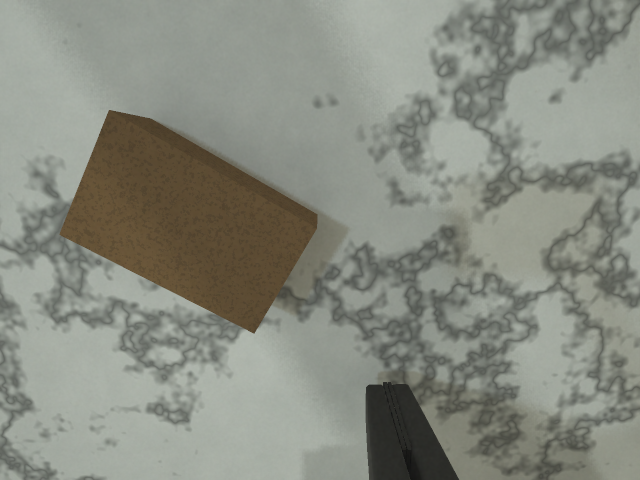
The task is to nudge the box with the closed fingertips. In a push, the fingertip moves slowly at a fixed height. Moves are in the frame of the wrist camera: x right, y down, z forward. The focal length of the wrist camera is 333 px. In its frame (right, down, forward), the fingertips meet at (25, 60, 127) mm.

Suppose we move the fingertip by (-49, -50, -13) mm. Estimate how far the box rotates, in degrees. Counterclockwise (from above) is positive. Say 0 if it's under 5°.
0

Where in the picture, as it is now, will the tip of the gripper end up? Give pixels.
(252, 269)

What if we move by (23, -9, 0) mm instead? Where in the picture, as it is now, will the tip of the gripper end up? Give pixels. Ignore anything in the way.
(447, 373)
